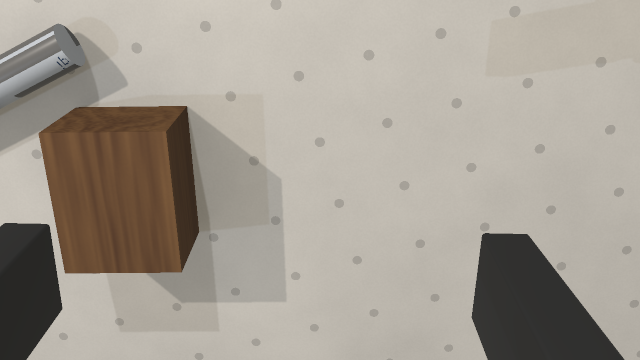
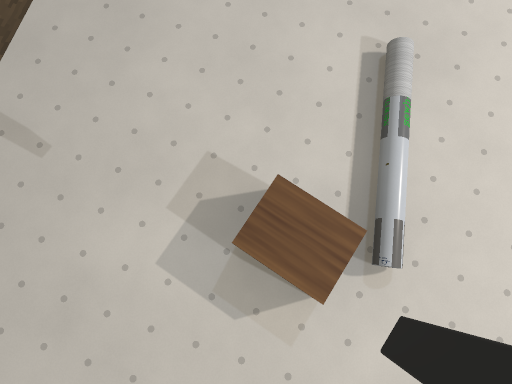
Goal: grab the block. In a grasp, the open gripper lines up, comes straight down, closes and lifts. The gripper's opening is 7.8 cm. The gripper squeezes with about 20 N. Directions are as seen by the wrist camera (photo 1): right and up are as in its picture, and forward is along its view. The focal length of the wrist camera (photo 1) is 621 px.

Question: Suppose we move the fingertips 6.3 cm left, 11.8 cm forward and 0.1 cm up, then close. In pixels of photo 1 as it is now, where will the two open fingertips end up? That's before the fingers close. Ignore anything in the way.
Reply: (20, 221) and (228, 225)

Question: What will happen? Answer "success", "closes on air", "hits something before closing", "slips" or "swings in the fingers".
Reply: success
